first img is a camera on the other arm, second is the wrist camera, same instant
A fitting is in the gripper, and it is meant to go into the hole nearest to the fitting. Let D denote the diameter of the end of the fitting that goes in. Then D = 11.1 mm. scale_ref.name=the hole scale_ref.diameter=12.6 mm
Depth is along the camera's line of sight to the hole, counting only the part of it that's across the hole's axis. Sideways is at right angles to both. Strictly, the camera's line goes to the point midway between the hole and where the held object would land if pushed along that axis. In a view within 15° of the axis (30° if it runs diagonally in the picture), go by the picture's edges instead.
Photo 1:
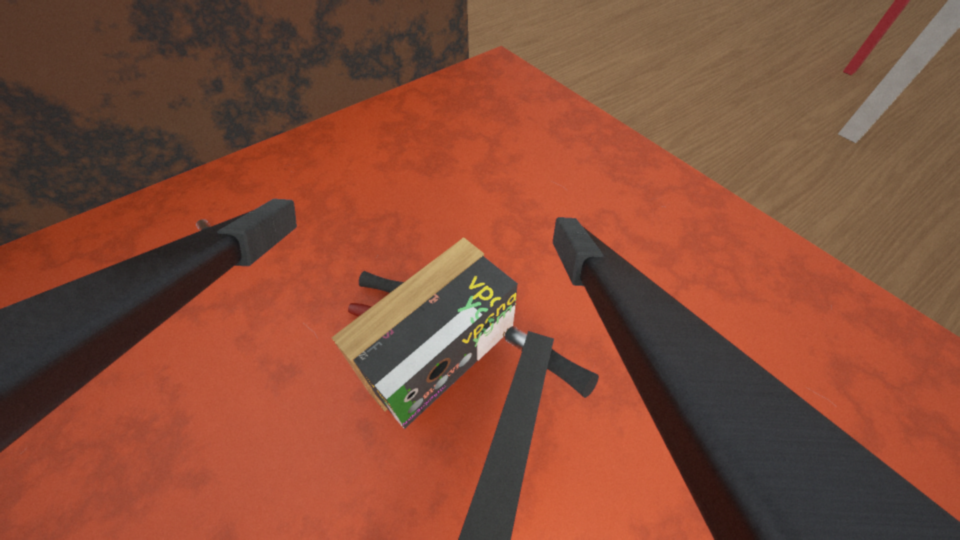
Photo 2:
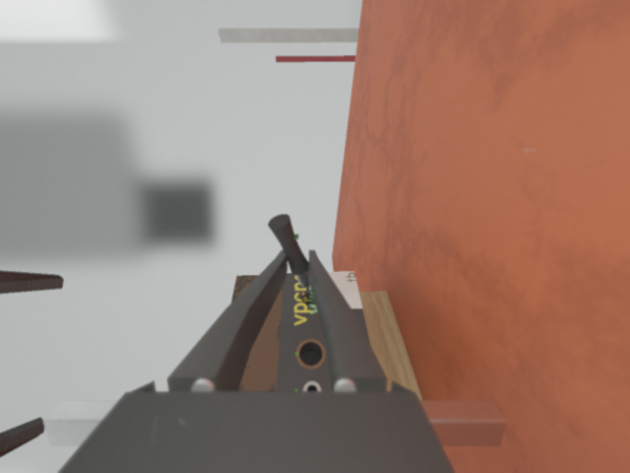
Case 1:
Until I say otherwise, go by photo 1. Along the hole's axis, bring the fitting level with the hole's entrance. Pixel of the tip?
(493, 319)
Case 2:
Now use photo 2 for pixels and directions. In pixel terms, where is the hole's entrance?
(309, 297)
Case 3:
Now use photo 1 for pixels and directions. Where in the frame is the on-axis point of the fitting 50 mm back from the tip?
(573, 374)
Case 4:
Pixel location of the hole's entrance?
(488, 325)
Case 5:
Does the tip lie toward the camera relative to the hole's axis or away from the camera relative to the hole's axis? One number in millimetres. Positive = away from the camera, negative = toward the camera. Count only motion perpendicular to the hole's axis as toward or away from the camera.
0
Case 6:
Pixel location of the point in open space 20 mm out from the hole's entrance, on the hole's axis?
(510, 344)
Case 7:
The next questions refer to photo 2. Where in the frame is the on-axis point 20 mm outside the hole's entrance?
(309, 282)
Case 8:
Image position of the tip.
(306, 281)
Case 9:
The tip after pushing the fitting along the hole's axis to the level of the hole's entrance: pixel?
(306, 292)
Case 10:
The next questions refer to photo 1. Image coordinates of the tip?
(509, 333)
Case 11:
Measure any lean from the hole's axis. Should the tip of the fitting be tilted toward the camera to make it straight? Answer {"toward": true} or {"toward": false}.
{"toward": true}
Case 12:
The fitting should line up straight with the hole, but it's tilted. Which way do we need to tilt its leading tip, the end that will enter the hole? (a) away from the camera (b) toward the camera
b
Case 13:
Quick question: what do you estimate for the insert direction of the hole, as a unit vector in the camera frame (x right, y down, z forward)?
[-0.70, -0.57, 0.42]
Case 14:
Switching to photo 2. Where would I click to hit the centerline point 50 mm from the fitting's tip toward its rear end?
(285, 235)
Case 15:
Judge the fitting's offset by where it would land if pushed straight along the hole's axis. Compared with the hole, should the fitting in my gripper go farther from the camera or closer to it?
It should go closer to the camera.
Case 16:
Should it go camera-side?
Yes.
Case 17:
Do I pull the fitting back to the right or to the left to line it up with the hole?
right
